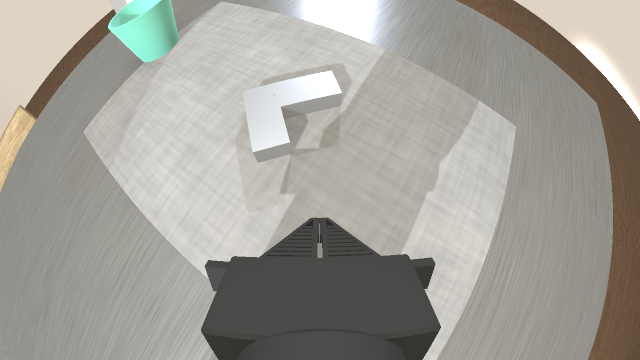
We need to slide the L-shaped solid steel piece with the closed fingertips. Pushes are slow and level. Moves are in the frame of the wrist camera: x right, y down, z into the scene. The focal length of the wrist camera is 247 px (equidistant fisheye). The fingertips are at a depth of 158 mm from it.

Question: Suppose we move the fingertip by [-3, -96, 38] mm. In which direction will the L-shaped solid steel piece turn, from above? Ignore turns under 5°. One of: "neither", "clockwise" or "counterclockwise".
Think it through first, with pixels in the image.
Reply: The push goes from [319, 222] to [315, 96].
In the image, it goes mostly up.
The center of mass is at [285, 108].
The push's line passes right of the center of mass.
Pushing up, right of the center of mass, turns it counterclockwise.
Answer: counterclockwise

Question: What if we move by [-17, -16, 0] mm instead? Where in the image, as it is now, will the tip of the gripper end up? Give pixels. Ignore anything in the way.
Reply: [293, 197]

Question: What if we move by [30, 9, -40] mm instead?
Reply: [378, 251]

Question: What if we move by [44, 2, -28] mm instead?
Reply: [398, 232]

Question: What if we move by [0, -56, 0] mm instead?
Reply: [319, 134]
